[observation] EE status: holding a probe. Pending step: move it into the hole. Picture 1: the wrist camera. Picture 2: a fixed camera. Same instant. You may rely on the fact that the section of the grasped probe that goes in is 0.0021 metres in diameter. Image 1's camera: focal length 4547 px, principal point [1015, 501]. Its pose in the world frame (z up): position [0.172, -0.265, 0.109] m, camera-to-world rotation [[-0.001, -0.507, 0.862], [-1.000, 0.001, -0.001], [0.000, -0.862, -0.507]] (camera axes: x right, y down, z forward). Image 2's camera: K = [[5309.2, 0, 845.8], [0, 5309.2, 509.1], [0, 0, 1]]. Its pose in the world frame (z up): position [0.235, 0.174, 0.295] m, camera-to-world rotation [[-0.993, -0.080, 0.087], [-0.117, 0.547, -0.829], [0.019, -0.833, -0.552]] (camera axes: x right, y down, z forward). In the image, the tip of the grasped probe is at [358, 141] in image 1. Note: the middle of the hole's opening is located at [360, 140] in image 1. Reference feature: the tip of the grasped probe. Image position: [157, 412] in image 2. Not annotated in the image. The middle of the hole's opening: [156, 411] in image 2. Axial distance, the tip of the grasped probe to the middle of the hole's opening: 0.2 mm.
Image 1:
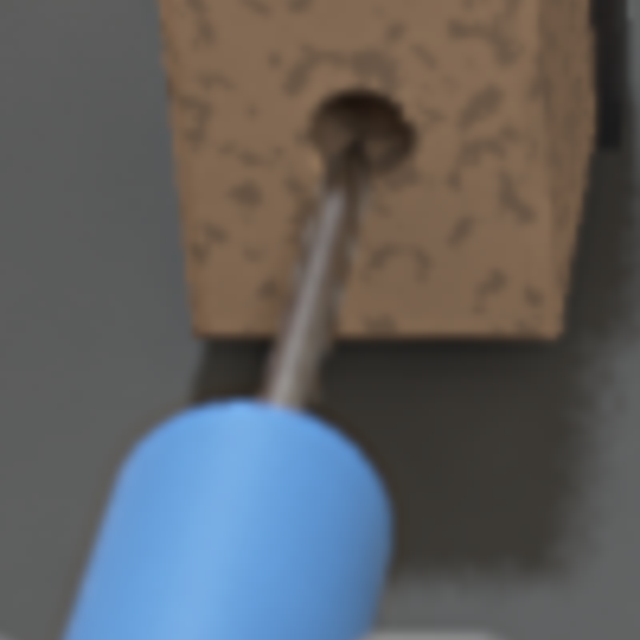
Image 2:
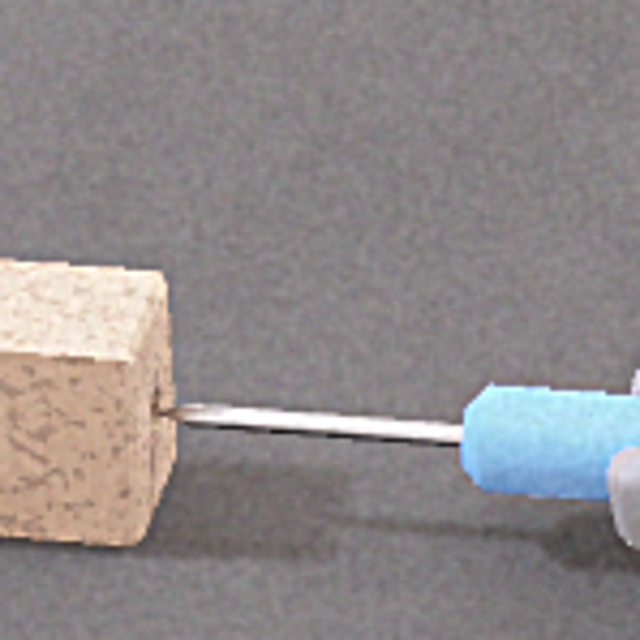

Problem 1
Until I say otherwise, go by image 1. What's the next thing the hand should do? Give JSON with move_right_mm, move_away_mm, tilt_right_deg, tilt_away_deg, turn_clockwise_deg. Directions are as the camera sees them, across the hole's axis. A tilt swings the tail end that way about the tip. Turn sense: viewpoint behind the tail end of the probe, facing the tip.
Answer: {"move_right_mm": 0.1, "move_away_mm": 0.0, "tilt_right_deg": 0, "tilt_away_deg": 0, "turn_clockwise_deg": 0}
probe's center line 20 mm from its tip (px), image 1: [294, 370]
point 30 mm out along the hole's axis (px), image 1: [259, 502]
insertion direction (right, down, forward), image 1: [0.00, -0.51, 0.86]
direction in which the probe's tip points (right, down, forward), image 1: [0.00, -0.51, 0.86]
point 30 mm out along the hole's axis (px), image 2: [470, 437]
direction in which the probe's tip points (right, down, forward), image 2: [-0.99, -0.08, 0.08]
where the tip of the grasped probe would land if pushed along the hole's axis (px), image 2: [155, 412]
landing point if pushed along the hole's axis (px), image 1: [358, 139]
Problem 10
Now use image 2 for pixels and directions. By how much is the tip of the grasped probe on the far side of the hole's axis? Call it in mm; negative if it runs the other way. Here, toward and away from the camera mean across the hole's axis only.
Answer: 0
